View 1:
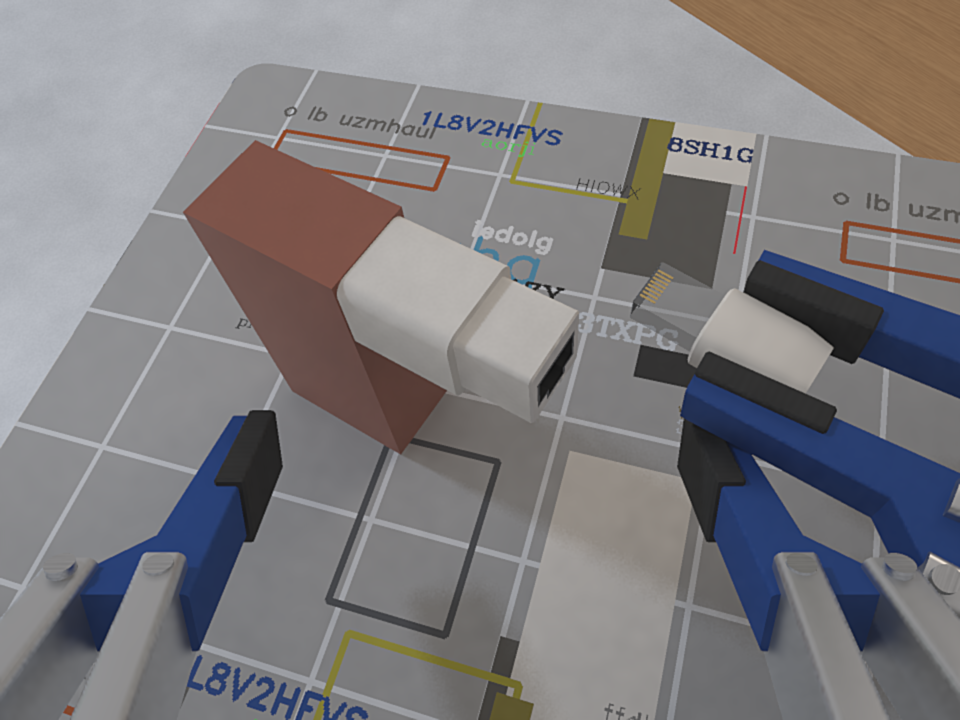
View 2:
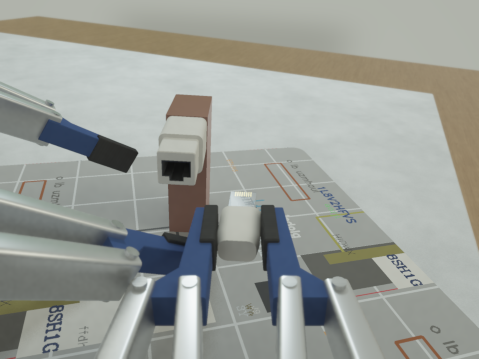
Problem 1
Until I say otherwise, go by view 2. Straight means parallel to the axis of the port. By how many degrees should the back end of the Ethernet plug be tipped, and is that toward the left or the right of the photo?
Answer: 4°, toward the right.

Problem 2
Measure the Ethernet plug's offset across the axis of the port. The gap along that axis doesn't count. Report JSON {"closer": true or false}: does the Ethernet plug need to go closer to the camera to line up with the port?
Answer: {"closer": true}

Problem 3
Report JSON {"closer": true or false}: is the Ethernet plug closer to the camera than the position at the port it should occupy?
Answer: {"closer": false}

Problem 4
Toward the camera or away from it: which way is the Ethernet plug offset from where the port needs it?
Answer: Away

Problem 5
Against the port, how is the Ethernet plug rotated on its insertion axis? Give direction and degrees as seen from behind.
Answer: Anticlockwise 3°

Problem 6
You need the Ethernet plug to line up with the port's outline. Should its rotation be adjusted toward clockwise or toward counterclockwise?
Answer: It should be adjusted toward clockwise.

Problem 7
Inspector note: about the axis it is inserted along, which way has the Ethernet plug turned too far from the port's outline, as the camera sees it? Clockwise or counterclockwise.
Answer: counterclockwise

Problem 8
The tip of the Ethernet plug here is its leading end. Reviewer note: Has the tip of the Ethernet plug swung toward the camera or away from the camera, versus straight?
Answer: The tip has swung 3° toward the camera.

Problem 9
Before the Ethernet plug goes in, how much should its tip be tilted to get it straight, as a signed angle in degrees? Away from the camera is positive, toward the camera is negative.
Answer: +3°

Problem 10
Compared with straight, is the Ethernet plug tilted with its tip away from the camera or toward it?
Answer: It's tilted with its tip toward the camera.

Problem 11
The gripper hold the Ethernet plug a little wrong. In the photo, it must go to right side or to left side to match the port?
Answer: Left side
